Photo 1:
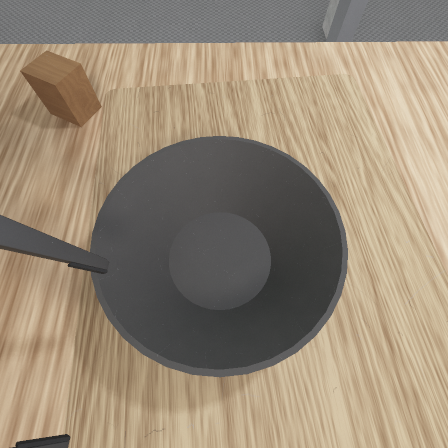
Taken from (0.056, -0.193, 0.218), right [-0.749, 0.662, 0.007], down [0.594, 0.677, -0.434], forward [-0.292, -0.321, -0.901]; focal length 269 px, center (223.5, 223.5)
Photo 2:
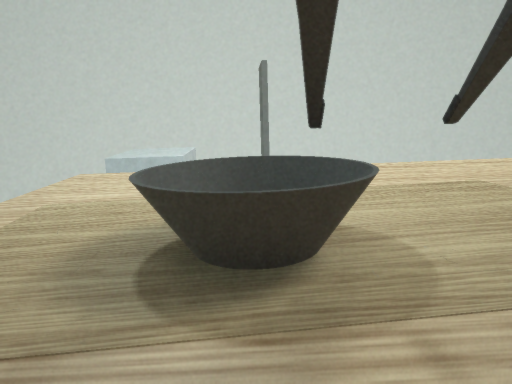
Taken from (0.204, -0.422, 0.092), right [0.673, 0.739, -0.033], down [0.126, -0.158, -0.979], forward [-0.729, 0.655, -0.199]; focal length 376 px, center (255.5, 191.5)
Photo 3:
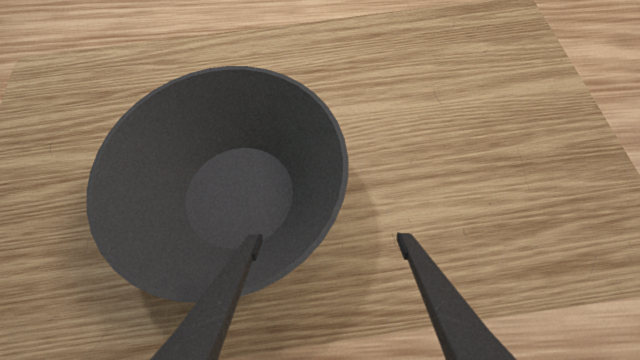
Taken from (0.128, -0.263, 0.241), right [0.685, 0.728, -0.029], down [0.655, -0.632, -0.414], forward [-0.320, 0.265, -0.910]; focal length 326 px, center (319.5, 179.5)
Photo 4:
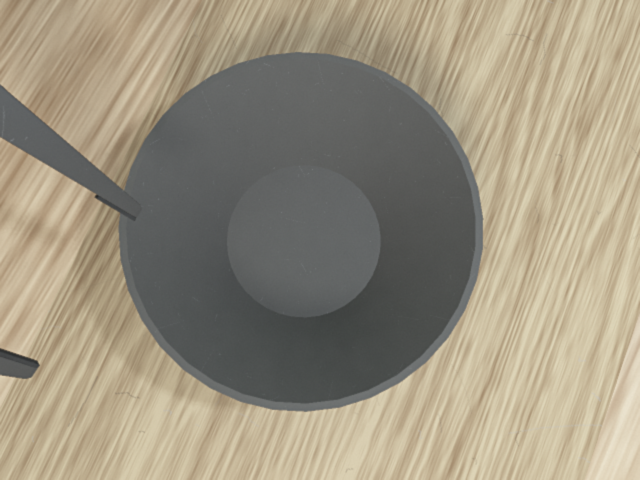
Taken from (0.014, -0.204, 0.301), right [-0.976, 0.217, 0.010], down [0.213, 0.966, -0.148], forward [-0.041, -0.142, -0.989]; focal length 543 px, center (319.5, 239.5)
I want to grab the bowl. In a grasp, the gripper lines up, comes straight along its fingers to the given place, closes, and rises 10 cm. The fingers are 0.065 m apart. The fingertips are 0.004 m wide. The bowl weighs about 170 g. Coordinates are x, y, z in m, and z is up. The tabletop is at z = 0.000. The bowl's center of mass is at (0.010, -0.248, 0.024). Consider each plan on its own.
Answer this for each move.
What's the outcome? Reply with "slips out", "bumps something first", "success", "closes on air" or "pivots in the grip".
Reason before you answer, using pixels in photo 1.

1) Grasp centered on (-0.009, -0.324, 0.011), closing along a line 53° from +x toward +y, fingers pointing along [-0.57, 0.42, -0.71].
Open fingertips: (181, 155) and (182, 214)
Their height above the table: 0.011 m
Way in: a finger hits the bowl at (109, 196).
Answer: bumps something first

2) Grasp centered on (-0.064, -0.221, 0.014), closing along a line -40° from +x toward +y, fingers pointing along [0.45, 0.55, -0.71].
Open fingertips: (268, 223) and (344, 221)
Their height above the table: 0.014 m
Way in: a finger hits the bowl at (269, 148).
Answer: bumps something first
